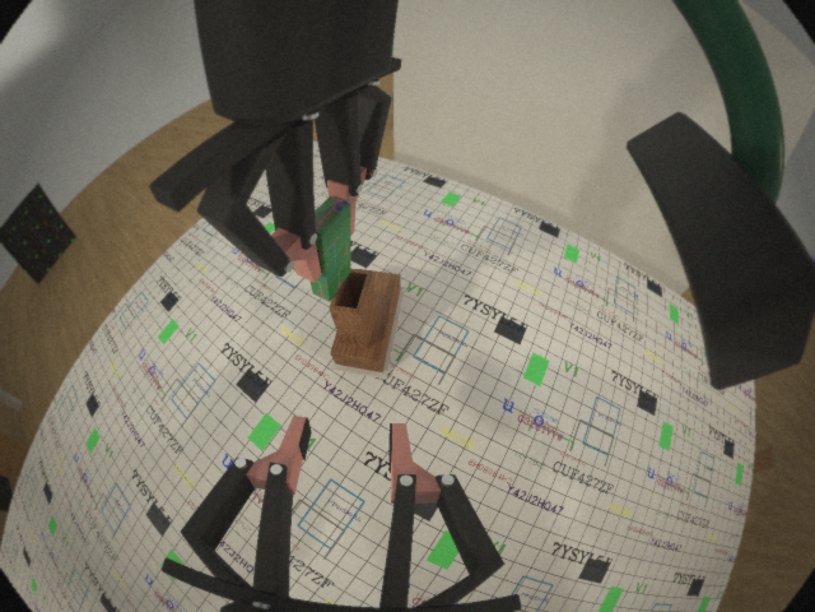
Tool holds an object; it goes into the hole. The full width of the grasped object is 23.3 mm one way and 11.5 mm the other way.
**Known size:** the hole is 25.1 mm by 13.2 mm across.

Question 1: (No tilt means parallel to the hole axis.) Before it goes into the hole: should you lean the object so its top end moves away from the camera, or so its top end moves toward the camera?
away
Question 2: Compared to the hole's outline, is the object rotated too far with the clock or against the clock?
with
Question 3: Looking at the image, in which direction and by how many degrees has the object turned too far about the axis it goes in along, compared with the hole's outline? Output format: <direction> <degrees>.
clockwise 15
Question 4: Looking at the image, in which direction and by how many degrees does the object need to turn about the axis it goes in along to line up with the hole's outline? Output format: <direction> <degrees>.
counterclockwise 15
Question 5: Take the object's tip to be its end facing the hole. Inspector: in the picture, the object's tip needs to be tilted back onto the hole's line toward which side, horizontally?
Right
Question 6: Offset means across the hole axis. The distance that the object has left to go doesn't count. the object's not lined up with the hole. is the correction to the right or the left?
to the right
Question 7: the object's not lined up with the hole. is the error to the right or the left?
to the left
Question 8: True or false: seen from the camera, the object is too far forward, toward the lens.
False
